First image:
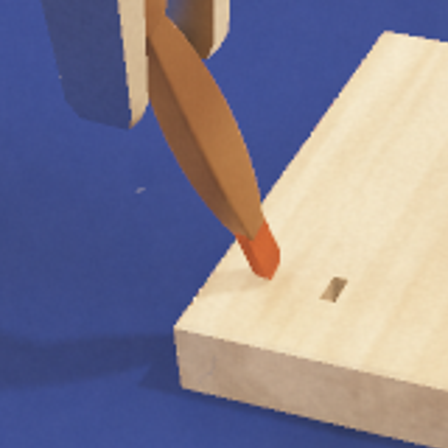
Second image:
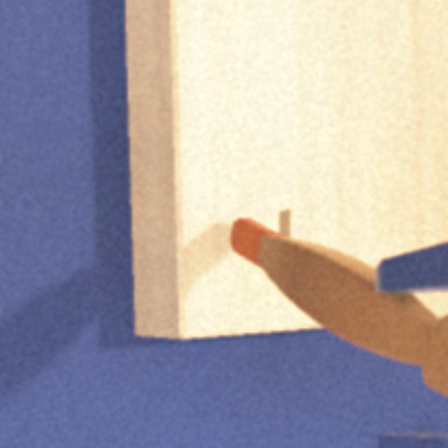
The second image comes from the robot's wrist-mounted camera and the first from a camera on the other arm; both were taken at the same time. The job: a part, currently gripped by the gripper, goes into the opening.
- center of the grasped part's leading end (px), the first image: (272, 271)
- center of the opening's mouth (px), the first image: (334, 289)
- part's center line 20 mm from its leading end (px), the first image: (204, 136)
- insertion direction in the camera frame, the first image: [0.01, 0.69, 0.73]
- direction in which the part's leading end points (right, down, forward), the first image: [0.24, 0.49, 0.84]
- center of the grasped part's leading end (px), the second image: (234, 230)
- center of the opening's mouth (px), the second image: (284, 228)
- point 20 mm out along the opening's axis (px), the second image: (427, 224)
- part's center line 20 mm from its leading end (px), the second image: (342, 293)
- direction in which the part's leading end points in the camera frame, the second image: [-0.33, -0.33, 0.88]
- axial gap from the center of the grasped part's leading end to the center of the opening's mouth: 0.5 mm
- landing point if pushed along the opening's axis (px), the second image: (231, 230)
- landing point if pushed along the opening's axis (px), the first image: (272, 275)

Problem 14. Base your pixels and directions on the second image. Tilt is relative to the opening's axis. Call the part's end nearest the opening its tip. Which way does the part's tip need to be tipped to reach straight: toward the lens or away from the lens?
Toward the lens, by 9°.

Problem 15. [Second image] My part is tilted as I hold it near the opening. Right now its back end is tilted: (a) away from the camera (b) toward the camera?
b

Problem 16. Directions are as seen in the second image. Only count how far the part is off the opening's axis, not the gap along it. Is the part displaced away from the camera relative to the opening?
No

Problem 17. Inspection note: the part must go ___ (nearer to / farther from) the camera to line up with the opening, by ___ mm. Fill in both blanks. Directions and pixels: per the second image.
Farther from, 6.8 mm

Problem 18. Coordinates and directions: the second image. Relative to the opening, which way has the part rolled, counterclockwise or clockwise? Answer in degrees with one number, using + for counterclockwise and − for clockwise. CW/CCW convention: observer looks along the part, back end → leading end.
-4

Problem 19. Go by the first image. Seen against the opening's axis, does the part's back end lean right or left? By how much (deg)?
15° left

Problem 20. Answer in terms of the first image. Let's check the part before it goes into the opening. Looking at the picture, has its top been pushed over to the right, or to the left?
Left

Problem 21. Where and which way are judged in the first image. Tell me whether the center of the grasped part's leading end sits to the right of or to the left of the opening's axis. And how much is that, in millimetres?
6.1 mm left

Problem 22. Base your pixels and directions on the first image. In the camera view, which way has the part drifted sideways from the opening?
To the left
